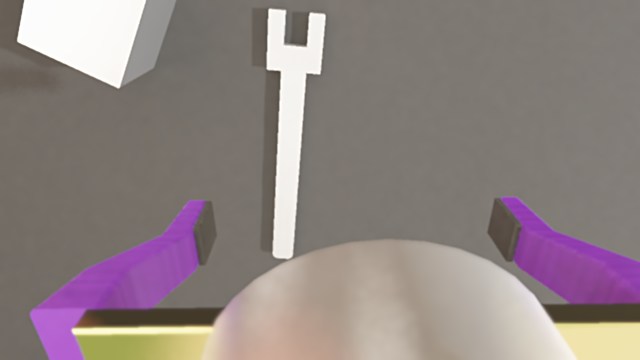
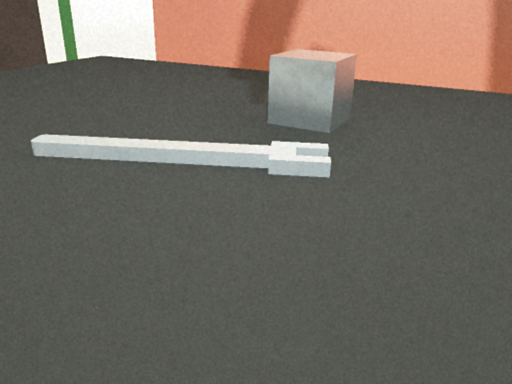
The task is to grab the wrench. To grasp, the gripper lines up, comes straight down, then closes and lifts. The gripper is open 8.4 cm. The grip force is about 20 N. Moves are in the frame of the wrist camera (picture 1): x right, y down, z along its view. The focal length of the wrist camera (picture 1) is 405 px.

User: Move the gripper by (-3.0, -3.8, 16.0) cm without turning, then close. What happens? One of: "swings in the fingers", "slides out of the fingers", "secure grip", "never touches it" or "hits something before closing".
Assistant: never touches it

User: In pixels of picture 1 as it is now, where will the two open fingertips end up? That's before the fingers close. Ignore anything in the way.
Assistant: (231, 142) and (351, 141)

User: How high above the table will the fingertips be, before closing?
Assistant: 1.3 cm

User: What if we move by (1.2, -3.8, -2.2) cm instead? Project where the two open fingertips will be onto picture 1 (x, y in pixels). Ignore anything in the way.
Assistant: (239, 73) and (573, 70)

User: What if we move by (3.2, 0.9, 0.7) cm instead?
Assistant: (319, 243) and (580, 240)

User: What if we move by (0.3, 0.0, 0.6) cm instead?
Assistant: (227, 216) and (490, 213)

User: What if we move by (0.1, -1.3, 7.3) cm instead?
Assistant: (257, 178) and (429, 176)
